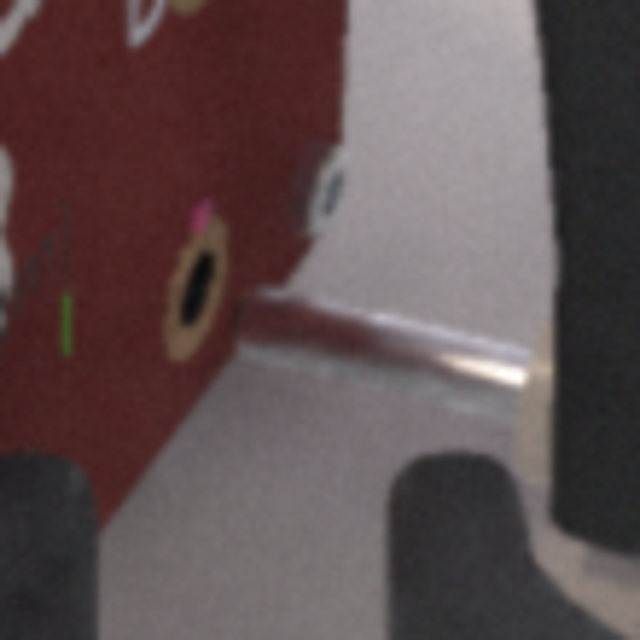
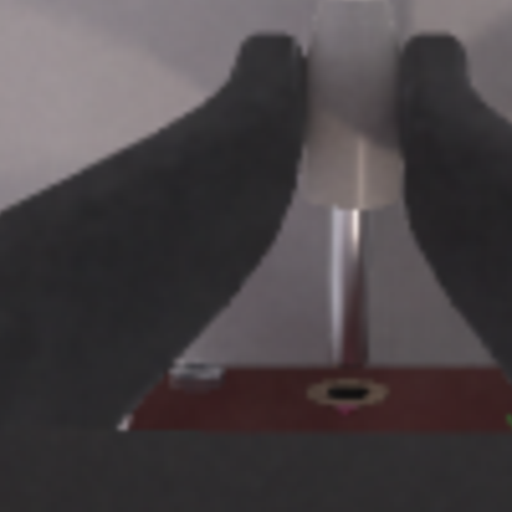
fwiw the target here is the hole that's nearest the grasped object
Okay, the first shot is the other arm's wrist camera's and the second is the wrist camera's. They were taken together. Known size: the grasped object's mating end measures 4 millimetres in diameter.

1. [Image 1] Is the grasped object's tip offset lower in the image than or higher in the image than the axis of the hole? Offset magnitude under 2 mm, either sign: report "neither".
neither
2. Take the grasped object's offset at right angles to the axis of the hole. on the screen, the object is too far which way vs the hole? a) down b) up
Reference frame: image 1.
a
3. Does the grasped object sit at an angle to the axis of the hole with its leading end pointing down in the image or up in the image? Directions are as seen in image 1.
down
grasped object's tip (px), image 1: (242, 318)
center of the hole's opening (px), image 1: (196, 289)
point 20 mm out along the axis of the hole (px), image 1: (537, 386)
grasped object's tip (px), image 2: (348, 363)
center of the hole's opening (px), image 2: (347, 393)
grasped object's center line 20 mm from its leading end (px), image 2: (351, 175)
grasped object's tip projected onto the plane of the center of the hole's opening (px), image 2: (348, 389)
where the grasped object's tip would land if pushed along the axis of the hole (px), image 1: (195, 305)
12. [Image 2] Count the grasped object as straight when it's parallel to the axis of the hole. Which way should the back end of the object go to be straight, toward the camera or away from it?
Away from the camera, by 4°.
